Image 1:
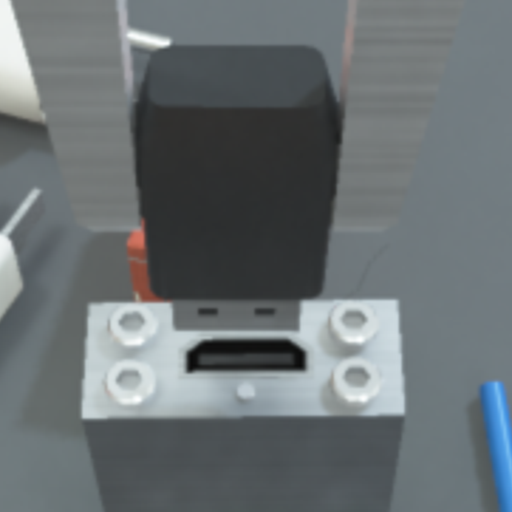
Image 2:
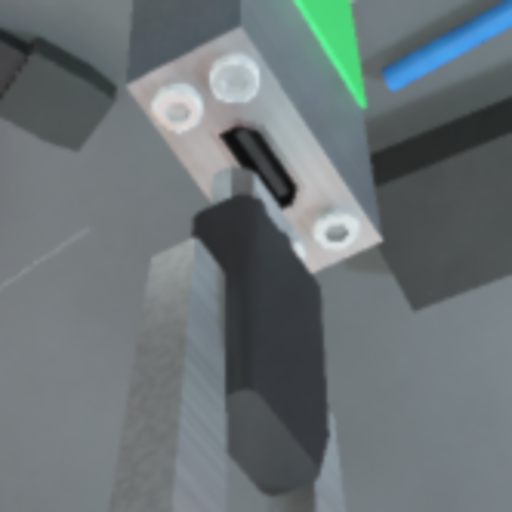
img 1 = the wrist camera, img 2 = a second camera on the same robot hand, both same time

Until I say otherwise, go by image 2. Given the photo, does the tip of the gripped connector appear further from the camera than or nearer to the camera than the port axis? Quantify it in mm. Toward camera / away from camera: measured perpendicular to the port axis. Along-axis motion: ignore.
nearer, 1 mm
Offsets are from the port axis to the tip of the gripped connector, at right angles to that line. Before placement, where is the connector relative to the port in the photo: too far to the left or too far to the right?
It's too far to the left.
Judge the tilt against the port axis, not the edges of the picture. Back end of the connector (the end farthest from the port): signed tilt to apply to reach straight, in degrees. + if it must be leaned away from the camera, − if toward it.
-2.3°
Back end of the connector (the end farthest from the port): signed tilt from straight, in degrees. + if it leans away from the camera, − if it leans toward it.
2.3°
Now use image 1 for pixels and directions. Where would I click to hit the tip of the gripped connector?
(236, 315)
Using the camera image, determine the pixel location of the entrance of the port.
(246, 355)
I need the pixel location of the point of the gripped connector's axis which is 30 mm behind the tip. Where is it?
(236, 140)
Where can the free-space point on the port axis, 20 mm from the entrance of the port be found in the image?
(242, 250)
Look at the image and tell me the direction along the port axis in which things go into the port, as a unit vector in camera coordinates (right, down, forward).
[0.02, 0.50, 0.87]
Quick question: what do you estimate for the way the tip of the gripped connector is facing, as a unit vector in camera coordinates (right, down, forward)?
[0.00, 0.47, 0.88]
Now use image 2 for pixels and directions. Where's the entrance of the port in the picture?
(262, 167)
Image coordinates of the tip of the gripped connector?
(257, 205)
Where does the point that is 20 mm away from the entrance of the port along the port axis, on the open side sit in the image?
(267, 266)
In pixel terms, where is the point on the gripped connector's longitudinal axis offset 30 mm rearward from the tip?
(259, 383)
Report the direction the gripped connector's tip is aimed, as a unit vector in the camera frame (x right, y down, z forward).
[0.00, -0.62, 0.78]
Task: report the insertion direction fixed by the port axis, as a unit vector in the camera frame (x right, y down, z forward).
[-0.02, -0.59, 0.81]
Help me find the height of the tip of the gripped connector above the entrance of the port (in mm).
9 mm
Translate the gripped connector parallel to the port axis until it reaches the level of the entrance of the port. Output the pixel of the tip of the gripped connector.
(255, 163)
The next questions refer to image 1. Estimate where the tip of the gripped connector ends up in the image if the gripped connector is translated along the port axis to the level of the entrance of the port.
(238, 359)
